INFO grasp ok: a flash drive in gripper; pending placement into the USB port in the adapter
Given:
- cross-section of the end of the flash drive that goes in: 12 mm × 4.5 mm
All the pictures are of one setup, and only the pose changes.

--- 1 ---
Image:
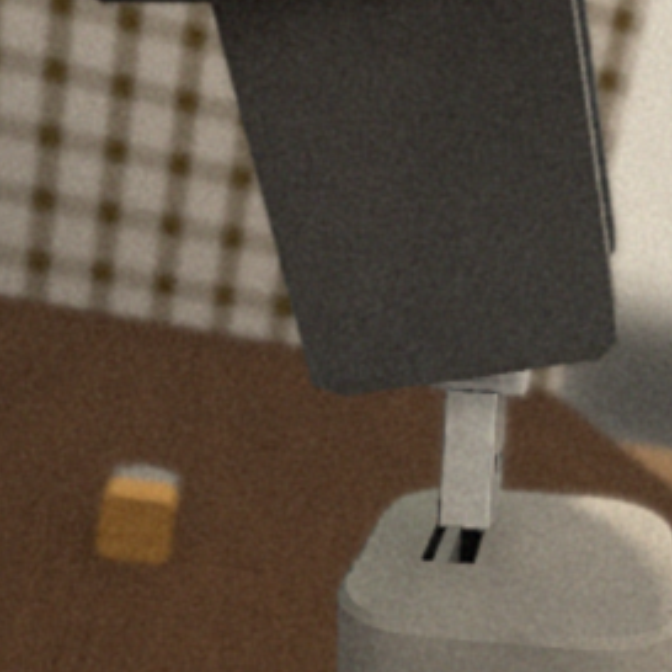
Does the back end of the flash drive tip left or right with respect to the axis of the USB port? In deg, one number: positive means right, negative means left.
+2

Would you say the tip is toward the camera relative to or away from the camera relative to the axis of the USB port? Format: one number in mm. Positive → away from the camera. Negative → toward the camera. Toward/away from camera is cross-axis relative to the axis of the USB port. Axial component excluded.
-1.6

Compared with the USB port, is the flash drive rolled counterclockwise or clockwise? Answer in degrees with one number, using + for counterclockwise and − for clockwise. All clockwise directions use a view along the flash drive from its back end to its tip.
0

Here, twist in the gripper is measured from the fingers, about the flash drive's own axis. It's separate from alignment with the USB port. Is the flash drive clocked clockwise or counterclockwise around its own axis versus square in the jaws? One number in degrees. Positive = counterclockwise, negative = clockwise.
0
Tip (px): (469,522)

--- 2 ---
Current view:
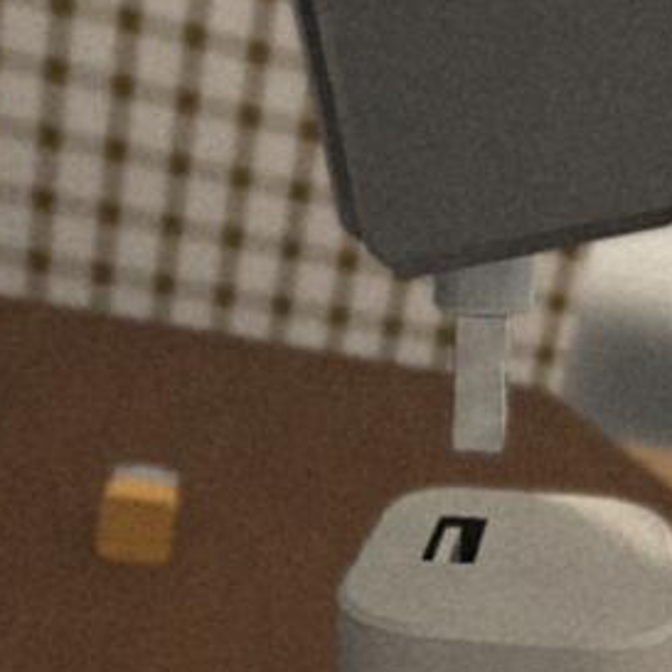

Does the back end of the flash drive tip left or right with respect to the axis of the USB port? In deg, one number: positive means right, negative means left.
0

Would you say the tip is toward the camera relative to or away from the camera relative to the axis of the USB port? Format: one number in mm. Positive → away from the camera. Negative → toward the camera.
+1.1

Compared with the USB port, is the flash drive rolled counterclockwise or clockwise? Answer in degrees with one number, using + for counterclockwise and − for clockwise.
+3

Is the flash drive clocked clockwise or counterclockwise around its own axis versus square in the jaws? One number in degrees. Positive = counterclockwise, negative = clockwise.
-15
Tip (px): (479,434)

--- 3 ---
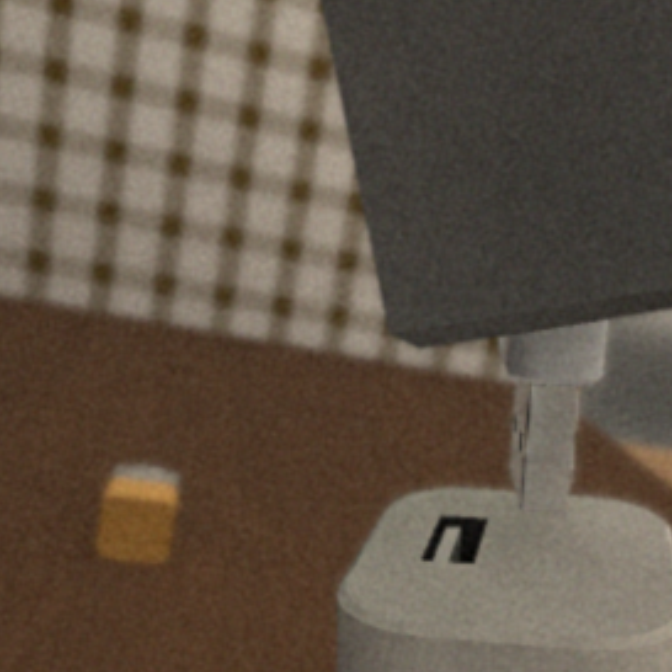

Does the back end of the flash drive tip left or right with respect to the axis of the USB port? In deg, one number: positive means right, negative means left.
+1

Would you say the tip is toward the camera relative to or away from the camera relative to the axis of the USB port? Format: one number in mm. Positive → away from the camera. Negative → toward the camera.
+2.3

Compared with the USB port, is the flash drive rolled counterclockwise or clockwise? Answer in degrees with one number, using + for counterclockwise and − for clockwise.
+10

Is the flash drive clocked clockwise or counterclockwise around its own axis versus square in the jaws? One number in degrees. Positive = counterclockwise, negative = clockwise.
+10
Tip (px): (537,489)

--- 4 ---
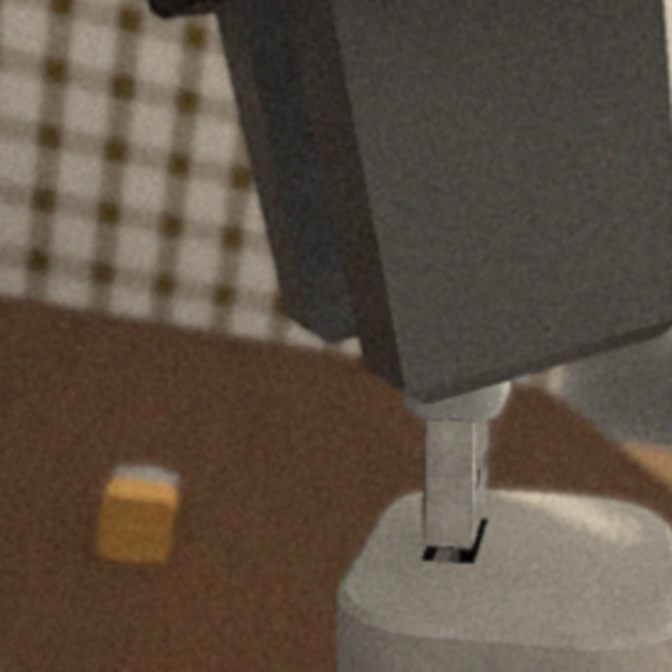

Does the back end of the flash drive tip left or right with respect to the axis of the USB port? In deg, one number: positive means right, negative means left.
0

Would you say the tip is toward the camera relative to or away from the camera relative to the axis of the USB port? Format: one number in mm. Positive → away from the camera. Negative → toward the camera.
0.0

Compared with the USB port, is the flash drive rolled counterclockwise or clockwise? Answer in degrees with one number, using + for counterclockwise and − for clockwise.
0

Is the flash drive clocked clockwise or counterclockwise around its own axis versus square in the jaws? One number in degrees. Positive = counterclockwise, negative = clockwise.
-31
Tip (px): (455,526)

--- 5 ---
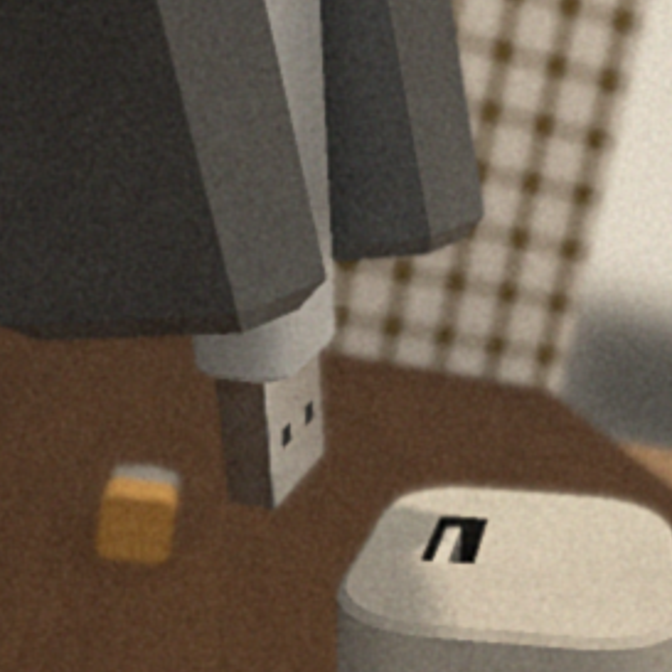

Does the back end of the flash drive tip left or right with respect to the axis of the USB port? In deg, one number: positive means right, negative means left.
-2

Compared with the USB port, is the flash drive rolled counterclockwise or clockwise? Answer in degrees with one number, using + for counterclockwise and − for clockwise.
-7

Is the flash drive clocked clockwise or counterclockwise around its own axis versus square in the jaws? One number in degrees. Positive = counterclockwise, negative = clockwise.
+15
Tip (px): (278,478)

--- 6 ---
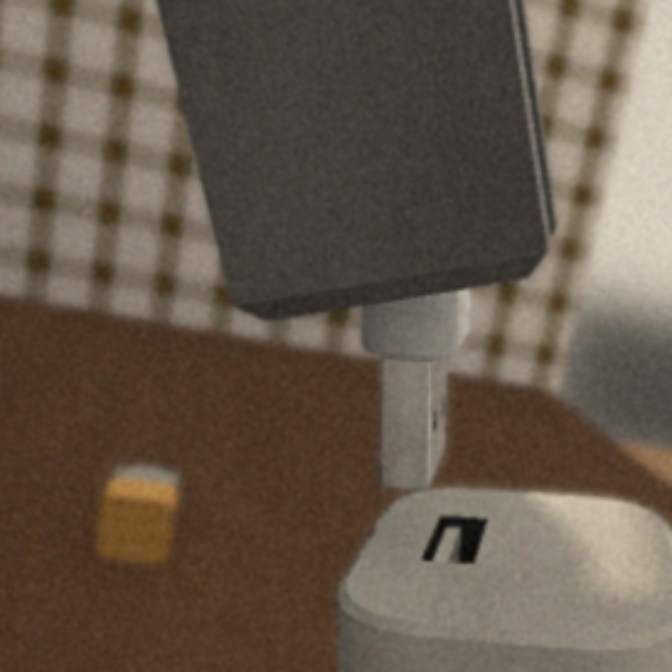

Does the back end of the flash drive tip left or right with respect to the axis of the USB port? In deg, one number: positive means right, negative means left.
0

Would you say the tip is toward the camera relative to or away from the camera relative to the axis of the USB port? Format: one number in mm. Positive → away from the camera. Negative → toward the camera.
+3.3

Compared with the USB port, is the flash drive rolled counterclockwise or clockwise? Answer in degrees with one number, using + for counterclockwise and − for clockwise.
+1

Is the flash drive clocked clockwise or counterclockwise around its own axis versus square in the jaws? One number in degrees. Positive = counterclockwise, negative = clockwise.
0
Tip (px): (413,468)

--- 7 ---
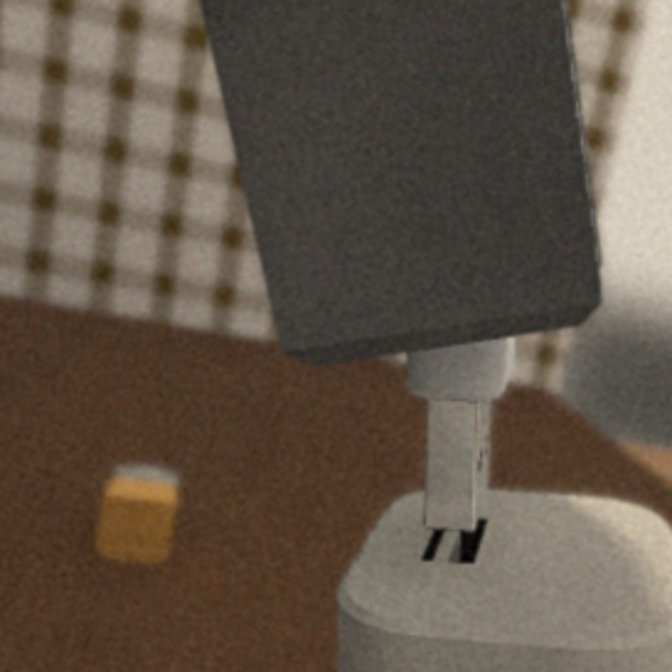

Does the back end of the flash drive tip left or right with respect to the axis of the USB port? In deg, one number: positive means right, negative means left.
0

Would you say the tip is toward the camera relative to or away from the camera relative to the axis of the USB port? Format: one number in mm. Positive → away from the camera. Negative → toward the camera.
0.0

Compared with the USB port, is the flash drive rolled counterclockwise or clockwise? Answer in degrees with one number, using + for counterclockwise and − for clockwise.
0

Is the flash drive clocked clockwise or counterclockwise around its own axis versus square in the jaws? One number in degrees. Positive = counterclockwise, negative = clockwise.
0
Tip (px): (457,509)

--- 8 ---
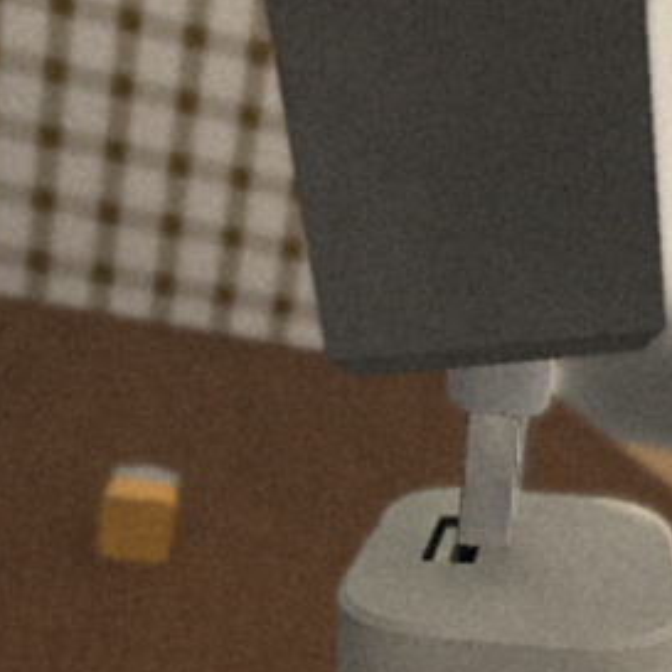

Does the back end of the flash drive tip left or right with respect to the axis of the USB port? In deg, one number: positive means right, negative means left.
+3

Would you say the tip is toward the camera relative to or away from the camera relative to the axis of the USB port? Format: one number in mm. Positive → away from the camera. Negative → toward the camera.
-3.2

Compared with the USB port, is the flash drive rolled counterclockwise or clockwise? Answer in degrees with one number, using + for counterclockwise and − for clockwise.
0

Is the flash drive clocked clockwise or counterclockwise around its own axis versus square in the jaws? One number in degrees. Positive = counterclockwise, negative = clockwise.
0
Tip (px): (488,522)
